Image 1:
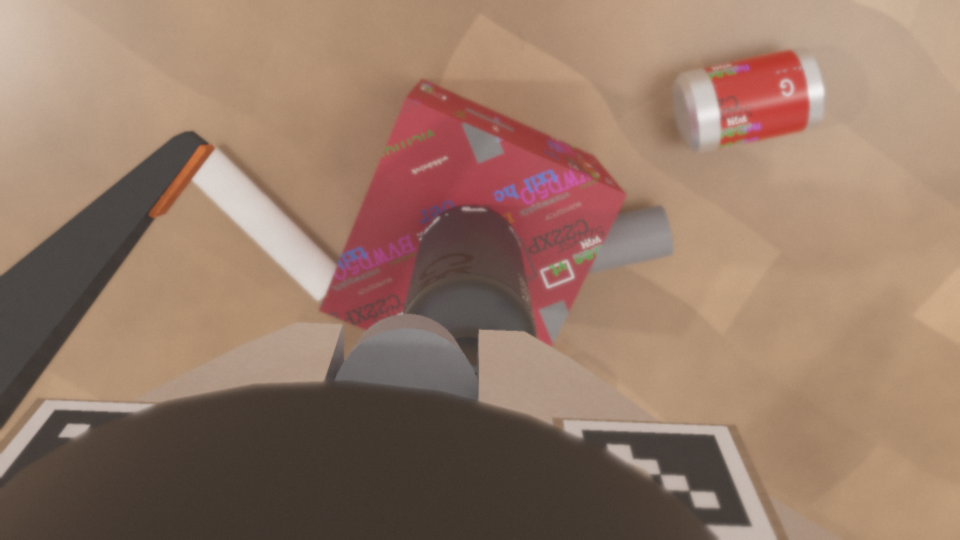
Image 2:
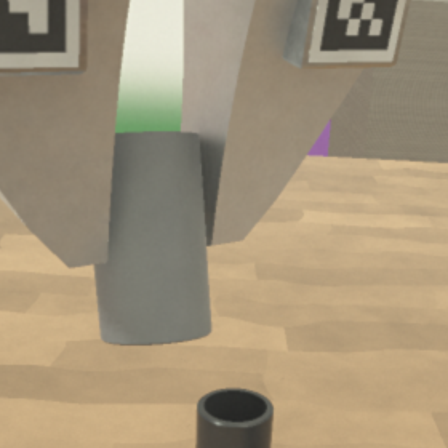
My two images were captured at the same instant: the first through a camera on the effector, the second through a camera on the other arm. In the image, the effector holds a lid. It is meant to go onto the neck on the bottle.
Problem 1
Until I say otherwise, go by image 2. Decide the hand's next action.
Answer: Swing the lid's back end 5.2 deg right and 16.0 deg toward the camera, pivoting on its leading end. Shift the lid 12.1 mm right and 3.0 mm toward the camera. Then guide it straight on.
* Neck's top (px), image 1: [466, 399]
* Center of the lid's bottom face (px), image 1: [406, 371]
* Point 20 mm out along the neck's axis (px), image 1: [464, 462]
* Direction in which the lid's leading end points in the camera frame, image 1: [-0.08, 0.00, 1.00]
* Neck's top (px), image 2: [235, 405]
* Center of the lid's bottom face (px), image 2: [157, 336]
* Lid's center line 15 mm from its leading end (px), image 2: [148, 234]
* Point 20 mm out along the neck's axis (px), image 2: [241, 284]
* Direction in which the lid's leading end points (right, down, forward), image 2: [0.04, 0.97, 0.22]
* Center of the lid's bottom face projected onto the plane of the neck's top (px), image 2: [157, 394]
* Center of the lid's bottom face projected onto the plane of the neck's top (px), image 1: [411, 345]
